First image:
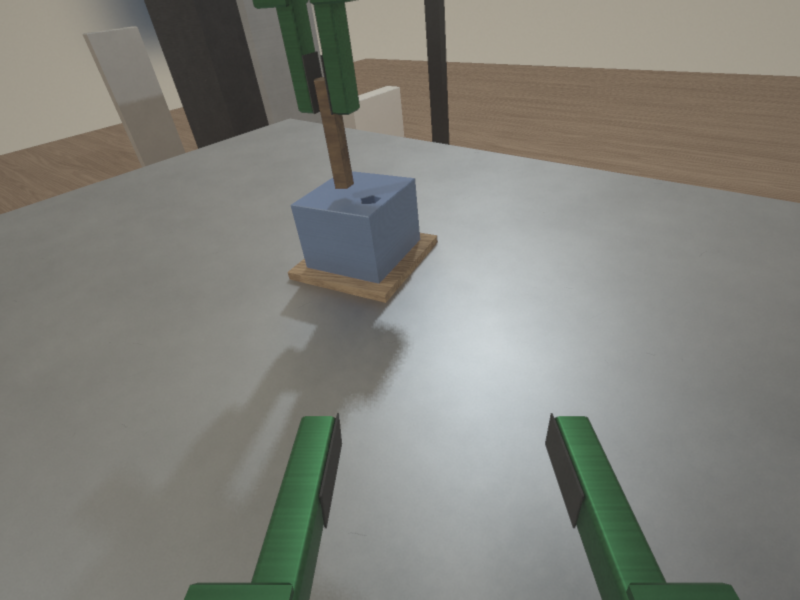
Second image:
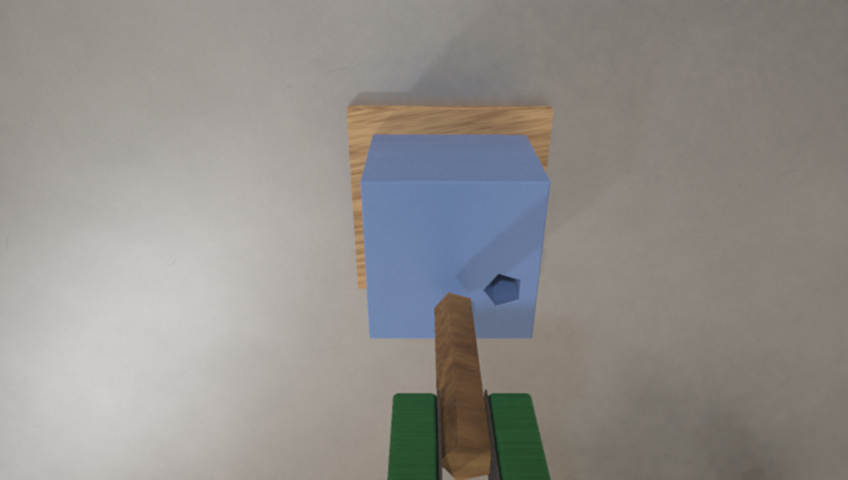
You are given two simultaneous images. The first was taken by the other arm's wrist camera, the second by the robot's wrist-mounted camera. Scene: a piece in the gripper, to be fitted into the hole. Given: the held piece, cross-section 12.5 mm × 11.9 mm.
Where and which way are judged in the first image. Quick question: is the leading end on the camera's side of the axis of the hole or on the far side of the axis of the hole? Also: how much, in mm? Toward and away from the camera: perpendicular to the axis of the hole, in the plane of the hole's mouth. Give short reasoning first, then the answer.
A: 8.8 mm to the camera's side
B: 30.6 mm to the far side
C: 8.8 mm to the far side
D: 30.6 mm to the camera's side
The first image: leading end at (343, 185), hole at (370, 199)
The second image: leading end at (454, 308), hole at (503, 290)
Let g be the gap along the axis, d the offset away from the first image's camera, and s the offset to the right in the first image
s ≈ -14.8 mm
In the first image it looks 10.8 mm out along the axis: 0.92 g + 0.4 d + 0.01 s = 10.8
In the second image it looks 2.2 mm out along the axis: 0.56 g - 0.77 d - 0.3 s = 2.2
Solving: g = 8.1 mm, d = 8.8 mm
Answer: C

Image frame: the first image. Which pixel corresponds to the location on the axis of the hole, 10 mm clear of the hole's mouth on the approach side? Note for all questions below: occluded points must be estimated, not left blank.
(367, 184)

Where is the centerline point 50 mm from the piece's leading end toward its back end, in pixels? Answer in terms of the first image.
(328, 100)

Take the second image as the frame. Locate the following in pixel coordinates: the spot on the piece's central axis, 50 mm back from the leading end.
(463, 425)

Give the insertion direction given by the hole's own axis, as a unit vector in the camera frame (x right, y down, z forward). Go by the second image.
[0.00, -0.47, 0.88]

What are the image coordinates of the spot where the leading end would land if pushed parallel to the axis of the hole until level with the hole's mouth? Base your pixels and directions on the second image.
(453, 294)

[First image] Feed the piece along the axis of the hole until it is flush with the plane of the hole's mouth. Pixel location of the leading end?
(345, 197)
